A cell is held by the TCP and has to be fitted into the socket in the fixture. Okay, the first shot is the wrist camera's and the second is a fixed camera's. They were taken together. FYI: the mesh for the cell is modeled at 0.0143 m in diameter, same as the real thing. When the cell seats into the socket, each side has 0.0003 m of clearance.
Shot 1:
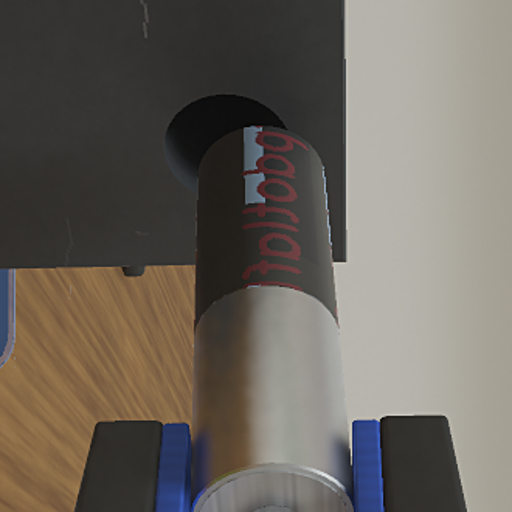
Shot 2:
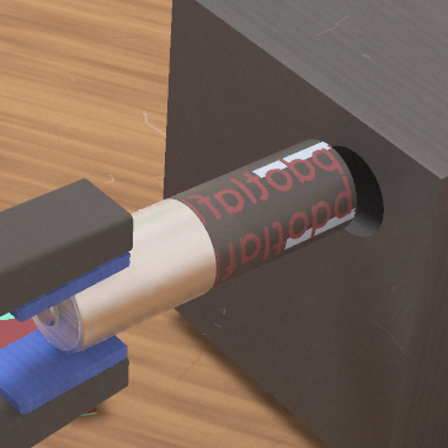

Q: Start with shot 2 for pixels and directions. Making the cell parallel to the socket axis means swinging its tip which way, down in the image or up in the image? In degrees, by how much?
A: up, 1°
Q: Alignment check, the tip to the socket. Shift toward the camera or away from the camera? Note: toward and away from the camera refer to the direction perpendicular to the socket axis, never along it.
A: away
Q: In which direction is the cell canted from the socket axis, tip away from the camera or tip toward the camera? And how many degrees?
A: away, 2°
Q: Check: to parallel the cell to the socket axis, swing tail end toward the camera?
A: no
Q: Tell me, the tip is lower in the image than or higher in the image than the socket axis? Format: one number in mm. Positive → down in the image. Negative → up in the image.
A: -2.6
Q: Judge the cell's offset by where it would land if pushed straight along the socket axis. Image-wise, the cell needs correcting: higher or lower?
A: Lower
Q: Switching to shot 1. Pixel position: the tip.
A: (261, 177)
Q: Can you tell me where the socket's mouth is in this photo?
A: (227, 150)
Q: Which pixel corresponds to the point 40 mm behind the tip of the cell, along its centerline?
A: (270, 437)
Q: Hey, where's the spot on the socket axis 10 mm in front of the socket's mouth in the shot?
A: (224, 201)
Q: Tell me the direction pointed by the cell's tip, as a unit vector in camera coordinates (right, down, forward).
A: [-0.04, -0.70, 0.71]
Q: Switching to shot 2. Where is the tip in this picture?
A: (325, 184)
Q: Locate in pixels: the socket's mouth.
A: (350, 191)
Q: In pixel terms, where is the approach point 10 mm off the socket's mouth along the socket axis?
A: (301, 215)
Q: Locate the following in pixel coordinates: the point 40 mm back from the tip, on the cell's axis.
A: (110, 279)
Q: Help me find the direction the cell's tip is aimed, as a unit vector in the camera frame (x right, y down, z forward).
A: [0.75, -0.38, 0.54]
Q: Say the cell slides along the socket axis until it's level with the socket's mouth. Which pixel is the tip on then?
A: (353, 171)
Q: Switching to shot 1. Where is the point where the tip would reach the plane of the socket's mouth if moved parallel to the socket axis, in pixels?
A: (262, 149)
